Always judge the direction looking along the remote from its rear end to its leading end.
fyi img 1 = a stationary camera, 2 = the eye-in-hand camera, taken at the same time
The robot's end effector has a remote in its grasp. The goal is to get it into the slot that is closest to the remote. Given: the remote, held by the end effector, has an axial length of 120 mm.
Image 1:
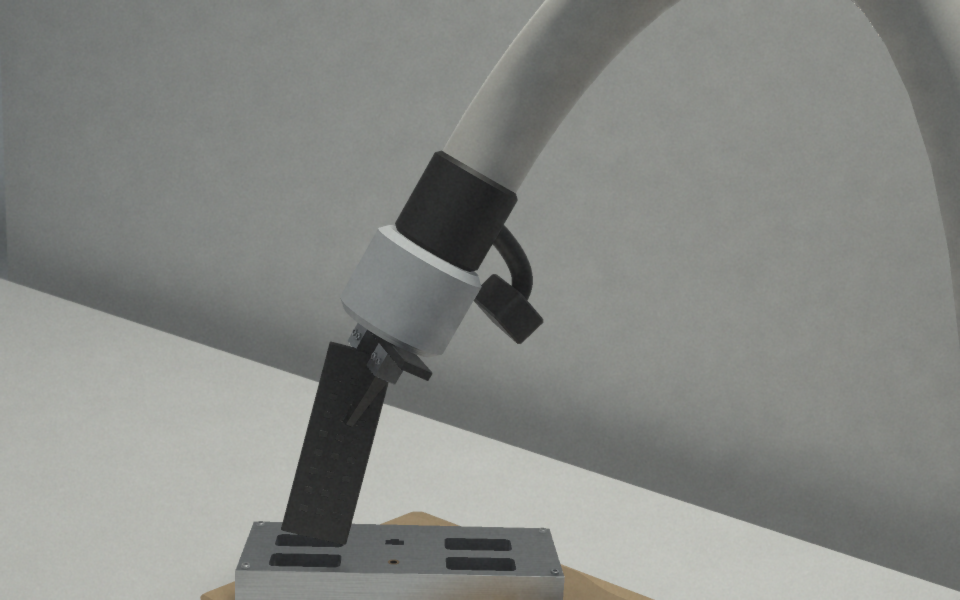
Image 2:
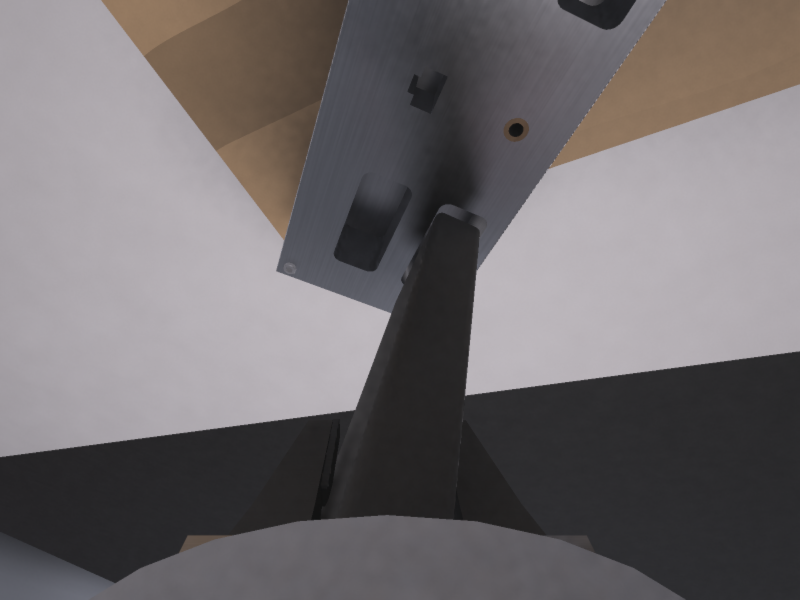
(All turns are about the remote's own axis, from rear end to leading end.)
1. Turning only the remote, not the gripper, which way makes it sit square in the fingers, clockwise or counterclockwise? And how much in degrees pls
21 degrees counterclockwise
